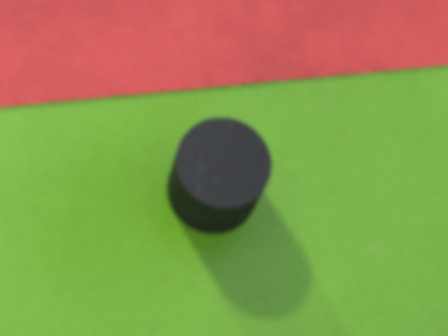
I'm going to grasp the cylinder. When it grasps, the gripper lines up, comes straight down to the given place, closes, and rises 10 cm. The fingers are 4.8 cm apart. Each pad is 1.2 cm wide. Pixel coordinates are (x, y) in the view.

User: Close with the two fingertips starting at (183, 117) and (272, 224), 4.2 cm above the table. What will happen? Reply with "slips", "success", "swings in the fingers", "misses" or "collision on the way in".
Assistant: misses
